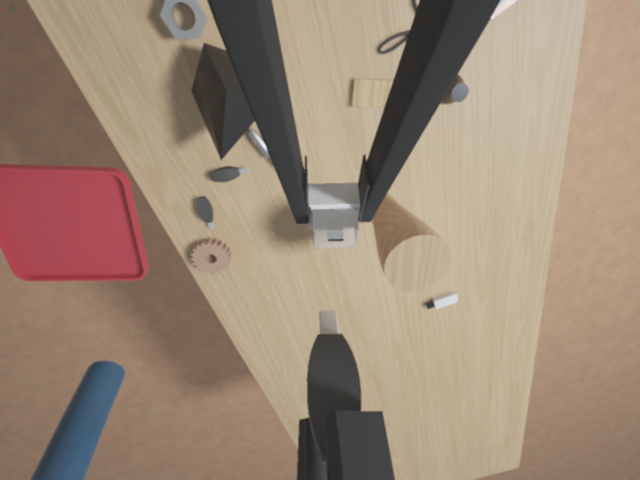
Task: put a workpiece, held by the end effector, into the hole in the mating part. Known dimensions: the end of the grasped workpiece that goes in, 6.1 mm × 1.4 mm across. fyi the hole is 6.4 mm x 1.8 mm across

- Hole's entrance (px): (335, 240)
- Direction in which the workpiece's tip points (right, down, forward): [-0.04, -0.71, 0.70]
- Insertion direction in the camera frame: [-0.04, -0.82, 0.57]
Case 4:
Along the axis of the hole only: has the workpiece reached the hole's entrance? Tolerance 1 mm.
No
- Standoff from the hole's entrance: 3.01 cm
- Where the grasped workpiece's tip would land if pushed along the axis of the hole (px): (324, 237)
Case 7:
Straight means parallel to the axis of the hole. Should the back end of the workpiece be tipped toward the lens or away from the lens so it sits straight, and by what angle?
Away from the lens, 10.1°
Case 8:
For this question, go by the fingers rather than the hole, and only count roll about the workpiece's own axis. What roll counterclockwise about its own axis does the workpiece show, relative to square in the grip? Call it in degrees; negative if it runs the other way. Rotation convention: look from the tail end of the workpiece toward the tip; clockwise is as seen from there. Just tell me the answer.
24.4
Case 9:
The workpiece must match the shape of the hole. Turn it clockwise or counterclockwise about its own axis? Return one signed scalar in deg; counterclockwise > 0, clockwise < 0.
1.2
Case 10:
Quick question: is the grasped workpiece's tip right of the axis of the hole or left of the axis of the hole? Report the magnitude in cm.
Left, 0.44 cm
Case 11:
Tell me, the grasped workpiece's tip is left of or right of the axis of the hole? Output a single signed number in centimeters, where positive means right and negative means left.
-0.44
